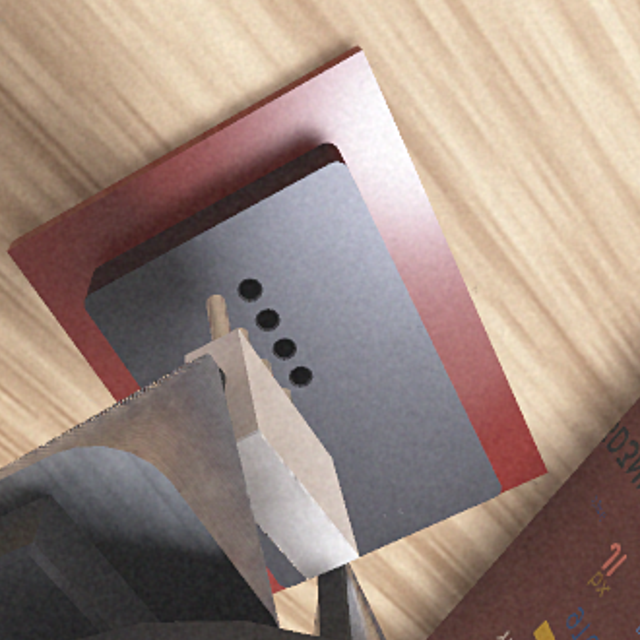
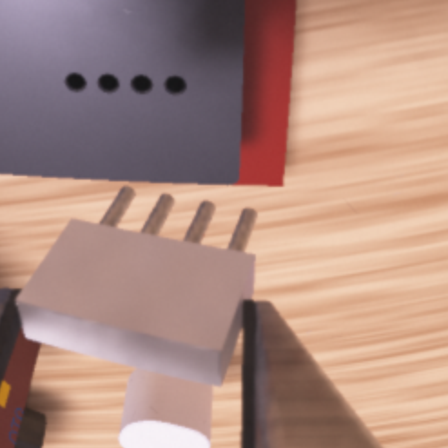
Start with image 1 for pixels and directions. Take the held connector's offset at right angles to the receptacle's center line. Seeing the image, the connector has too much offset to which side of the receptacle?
The left
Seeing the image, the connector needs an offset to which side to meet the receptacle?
The right
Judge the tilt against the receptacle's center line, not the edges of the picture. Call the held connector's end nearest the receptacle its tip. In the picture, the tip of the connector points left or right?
left
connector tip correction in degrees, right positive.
4
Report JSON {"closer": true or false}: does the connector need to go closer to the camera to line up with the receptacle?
{"closer": false}
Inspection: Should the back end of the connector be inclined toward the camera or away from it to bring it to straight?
The back end should be inclined 13° toward the camera.
